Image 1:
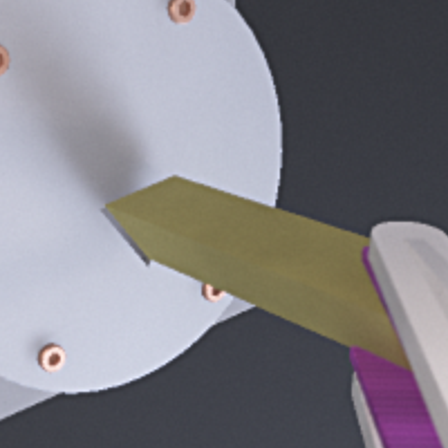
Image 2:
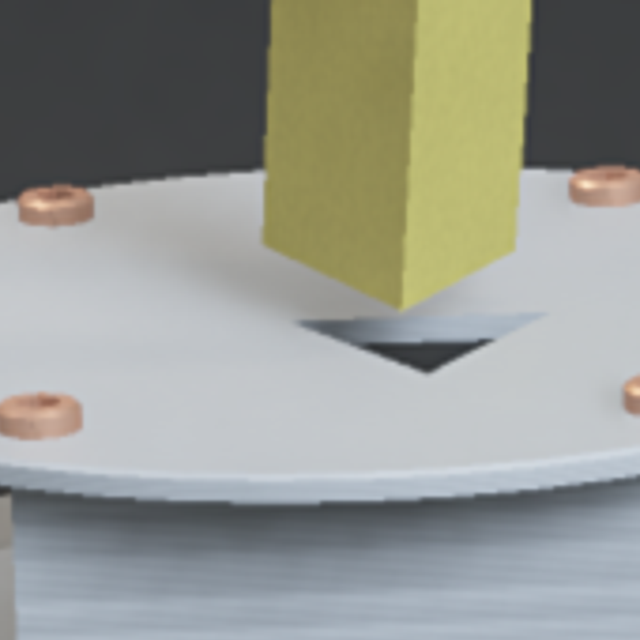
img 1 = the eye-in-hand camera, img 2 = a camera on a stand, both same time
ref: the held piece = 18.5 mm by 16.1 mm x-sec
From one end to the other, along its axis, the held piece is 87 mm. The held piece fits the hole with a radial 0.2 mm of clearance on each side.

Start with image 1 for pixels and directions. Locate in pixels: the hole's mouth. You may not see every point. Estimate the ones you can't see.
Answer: (141, 220)

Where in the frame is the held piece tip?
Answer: (143, 213)

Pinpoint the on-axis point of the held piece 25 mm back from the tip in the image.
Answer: (225, 245)

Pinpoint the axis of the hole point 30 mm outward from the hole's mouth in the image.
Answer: (230, 255)

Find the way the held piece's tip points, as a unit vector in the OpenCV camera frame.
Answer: [-0.58, -0.30, 0.76]

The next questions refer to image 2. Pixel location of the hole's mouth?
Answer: (421, 335)

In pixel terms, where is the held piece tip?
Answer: (393, 268)

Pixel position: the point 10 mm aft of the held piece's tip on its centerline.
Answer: (400, 131)

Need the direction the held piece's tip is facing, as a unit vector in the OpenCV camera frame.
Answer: [-0.02, 0.89, 0.45]

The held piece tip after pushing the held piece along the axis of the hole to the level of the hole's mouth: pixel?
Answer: (393, 325)

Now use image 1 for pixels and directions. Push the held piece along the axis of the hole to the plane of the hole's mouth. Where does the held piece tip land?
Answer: (132, 209)

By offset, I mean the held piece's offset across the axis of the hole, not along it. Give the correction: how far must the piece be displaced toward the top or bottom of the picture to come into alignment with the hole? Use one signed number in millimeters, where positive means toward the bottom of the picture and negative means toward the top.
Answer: +1.4 mm

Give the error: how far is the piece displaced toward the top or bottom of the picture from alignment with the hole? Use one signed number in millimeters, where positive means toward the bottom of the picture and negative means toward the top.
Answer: -1.4 mm

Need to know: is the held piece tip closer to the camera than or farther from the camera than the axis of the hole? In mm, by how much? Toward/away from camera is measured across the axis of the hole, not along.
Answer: 3.4 mm closer

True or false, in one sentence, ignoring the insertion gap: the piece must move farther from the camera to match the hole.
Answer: True, it must move farther from the camera.

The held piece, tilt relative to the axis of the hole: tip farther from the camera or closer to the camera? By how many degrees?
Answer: 4.6° closer

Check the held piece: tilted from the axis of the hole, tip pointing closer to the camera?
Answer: Yes

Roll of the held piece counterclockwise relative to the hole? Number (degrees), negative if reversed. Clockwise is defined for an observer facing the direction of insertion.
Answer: +1.5

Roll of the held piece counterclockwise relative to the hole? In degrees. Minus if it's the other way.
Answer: +1.5

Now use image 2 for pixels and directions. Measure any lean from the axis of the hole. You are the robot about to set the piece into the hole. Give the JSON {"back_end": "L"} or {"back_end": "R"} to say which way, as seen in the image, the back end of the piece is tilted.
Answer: {"back_end": "R"}

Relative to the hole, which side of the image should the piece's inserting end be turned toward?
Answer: Right
